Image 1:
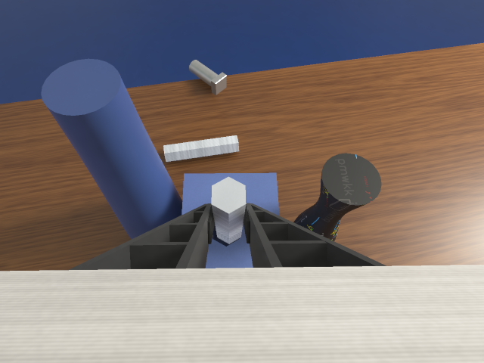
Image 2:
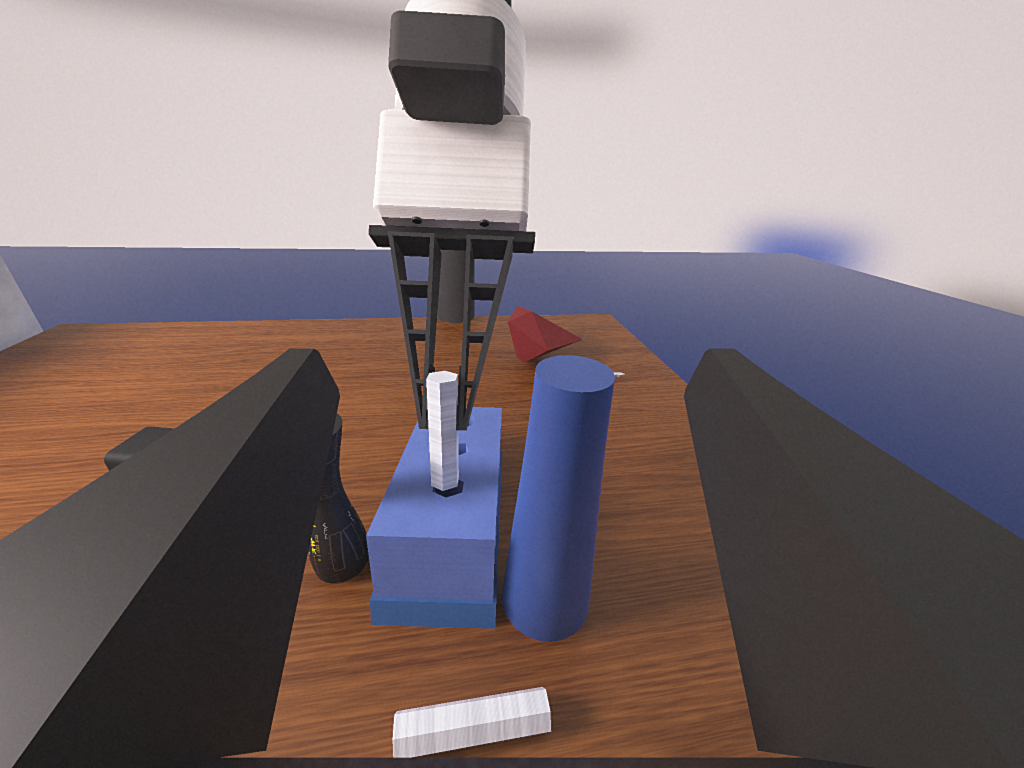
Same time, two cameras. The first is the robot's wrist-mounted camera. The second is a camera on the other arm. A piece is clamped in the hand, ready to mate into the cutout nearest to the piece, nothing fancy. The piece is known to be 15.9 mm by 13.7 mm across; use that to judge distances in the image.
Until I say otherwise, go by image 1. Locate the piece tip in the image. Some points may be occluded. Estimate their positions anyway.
[229, 230]
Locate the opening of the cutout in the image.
[226, 231]
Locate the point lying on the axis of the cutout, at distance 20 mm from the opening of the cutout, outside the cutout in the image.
[225, 222]
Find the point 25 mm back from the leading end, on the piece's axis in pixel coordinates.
[229, 219]
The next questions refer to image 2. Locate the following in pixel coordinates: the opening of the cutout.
[448, 486]
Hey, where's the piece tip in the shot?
[445, 481]
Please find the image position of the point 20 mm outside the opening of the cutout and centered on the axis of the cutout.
[447, 455]
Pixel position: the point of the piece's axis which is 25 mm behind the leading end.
[444, 441]
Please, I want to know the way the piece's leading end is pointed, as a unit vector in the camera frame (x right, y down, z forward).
[-0.04, 0.92, 0.40]
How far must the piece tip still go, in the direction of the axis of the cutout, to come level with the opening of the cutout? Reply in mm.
3.0 mm
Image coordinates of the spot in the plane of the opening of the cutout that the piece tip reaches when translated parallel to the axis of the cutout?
[445, 486]
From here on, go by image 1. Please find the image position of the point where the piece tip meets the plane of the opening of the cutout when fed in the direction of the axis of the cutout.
[229, 231]
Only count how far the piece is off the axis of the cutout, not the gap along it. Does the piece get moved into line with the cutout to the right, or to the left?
left
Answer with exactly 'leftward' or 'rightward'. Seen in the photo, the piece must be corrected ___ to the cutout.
leftward
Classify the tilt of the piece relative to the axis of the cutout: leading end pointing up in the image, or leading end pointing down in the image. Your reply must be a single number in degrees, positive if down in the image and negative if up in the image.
0
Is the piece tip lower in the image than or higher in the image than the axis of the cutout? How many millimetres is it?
0.4 mm lower
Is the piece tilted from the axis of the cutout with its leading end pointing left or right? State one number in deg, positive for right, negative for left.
0
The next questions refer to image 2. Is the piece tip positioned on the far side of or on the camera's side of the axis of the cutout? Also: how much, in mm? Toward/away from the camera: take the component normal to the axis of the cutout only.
0.7 mm to the far side
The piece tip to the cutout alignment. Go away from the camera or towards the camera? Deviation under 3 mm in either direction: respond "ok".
ok
